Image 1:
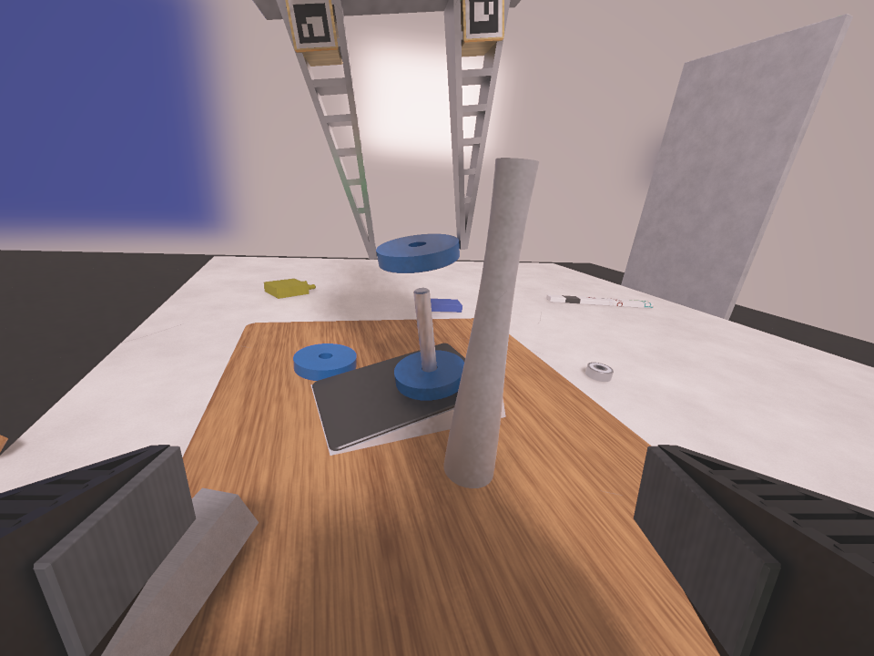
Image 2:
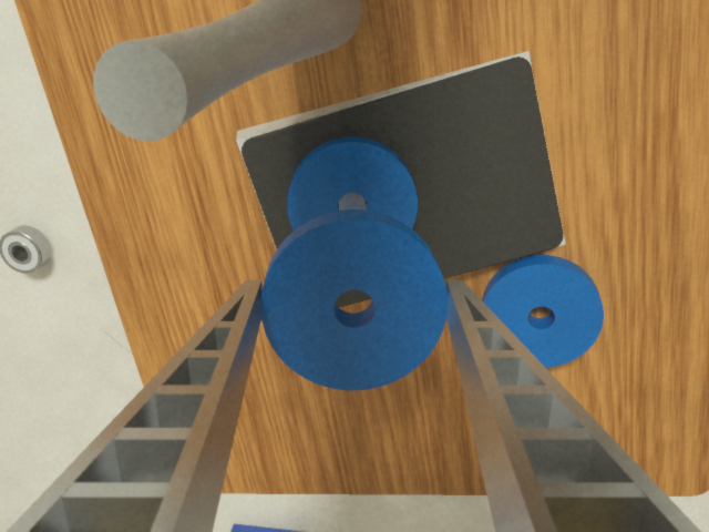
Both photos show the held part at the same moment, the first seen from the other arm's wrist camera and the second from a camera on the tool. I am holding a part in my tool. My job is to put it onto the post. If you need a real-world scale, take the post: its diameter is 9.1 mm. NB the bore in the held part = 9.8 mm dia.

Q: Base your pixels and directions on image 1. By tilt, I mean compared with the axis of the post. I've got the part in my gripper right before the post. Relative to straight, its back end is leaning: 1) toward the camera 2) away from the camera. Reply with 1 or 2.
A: 1
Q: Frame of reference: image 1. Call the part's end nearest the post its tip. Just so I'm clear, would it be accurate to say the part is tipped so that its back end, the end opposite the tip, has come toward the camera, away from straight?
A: Yes
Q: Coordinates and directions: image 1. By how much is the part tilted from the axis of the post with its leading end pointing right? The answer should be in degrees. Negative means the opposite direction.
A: 1.1
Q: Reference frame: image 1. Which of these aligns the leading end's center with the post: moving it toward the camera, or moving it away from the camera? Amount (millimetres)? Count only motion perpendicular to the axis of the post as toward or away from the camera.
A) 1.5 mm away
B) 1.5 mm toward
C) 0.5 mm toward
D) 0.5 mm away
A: B
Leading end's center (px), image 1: (419, 259)
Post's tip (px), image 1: (421, 289)
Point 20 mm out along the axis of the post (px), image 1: (417, 254)
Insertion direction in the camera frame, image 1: [0.09, 0.90, 0.43]
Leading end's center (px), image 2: (353, 295)
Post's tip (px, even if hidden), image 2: (354, 263)
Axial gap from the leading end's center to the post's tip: 16.8 mm
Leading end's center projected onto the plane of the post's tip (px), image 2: (352, 268)
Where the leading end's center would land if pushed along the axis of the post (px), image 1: (422, 288)
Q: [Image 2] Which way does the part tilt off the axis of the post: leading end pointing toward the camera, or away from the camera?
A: Away
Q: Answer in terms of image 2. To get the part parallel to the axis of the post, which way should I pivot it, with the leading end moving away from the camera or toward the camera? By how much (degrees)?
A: Toward, 1.9°
